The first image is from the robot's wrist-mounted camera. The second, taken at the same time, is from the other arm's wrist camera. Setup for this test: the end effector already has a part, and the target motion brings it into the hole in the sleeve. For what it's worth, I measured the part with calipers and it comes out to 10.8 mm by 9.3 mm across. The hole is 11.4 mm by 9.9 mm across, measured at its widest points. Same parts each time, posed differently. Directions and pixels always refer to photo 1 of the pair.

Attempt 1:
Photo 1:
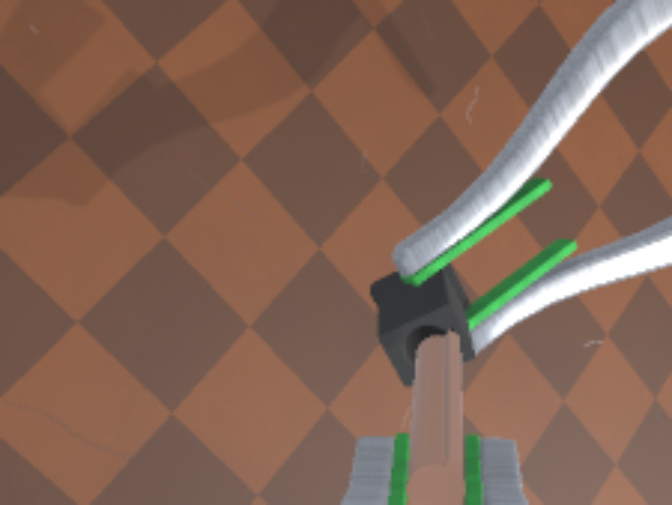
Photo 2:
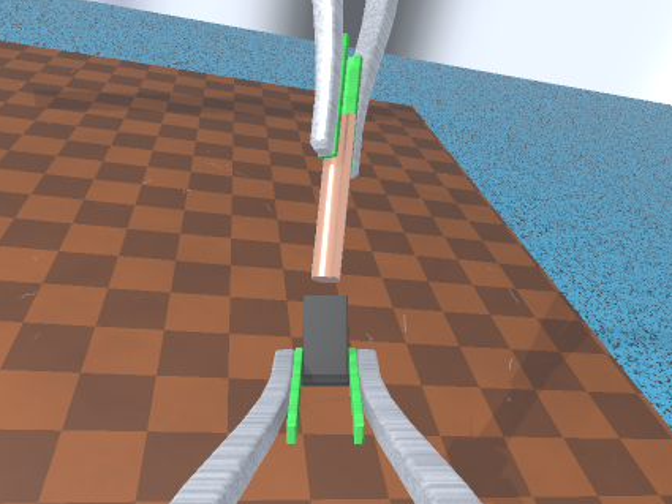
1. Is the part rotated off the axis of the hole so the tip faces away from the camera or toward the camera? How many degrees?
4.8° away
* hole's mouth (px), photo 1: (427, 347)
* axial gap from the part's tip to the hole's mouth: 6.0 mm

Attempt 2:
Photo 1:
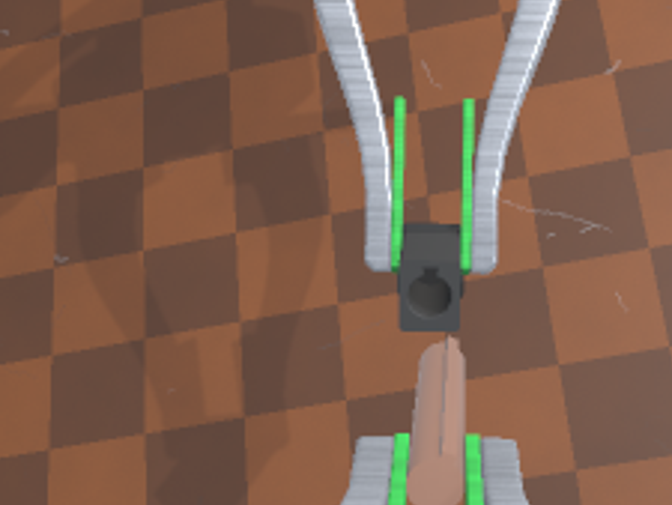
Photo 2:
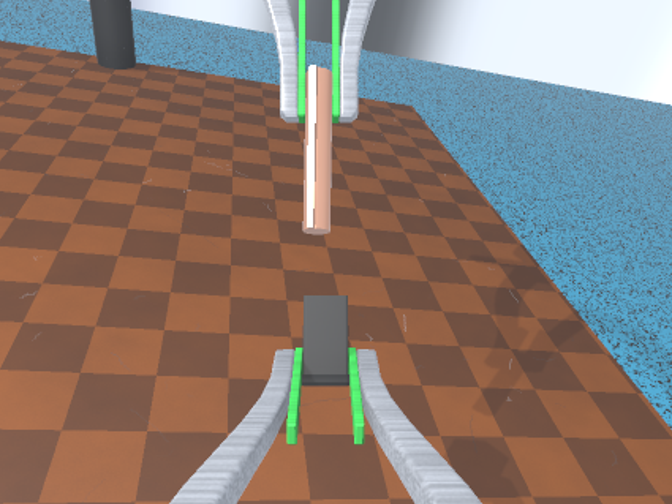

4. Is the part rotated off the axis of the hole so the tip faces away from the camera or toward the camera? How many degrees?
2.4° away
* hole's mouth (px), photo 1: (429, 296)
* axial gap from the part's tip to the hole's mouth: 24.3 mm

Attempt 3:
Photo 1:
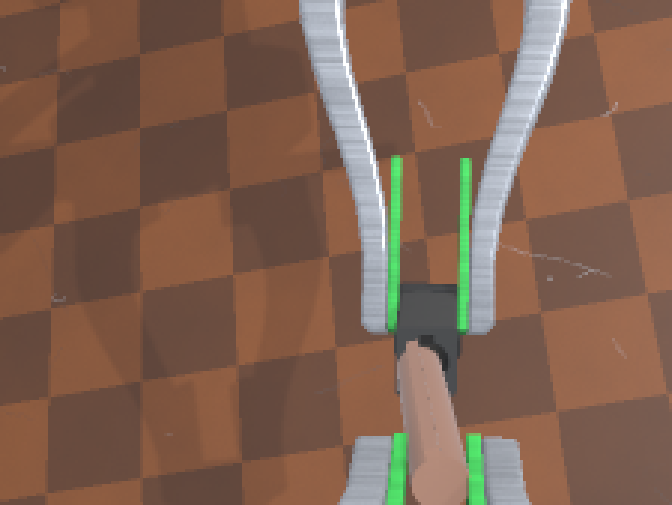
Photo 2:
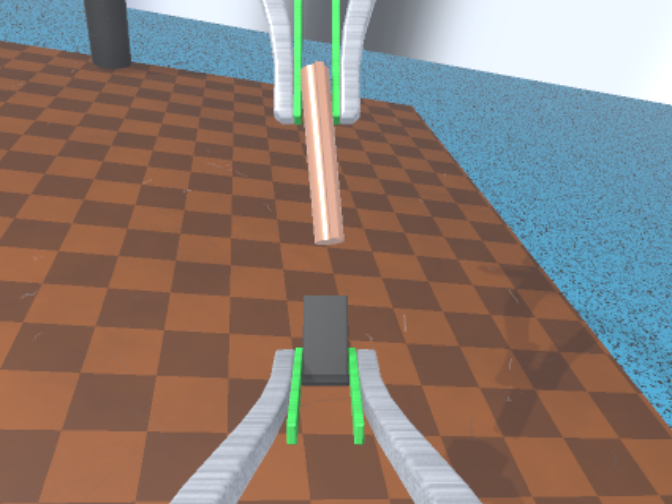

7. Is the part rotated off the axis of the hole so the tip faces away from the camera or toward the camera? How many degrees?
4.0° away
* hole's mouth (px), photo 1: (426, 362)
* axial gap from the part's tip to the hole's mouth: 17.5 mm

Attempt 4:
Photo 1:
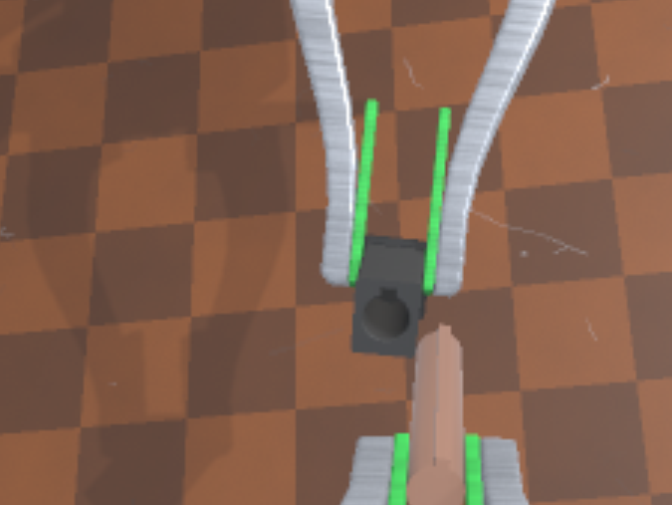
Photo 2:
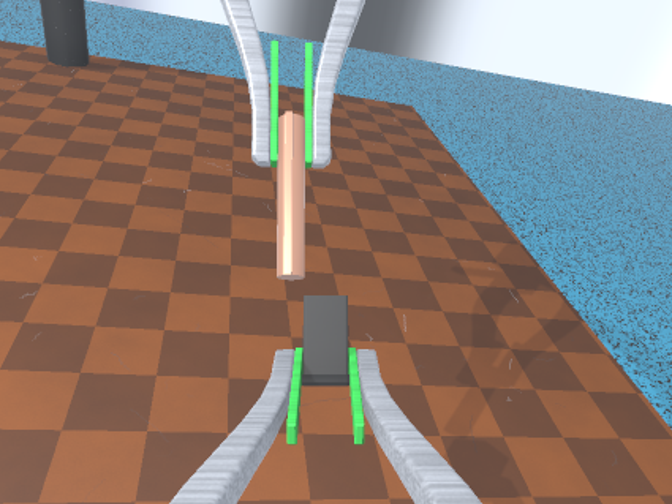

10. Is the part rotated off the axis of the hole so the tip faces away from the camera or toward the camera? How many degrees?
0.8° toward
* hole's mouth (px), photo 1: (385, 318)
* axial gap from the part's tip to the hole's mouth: 7.8 mm
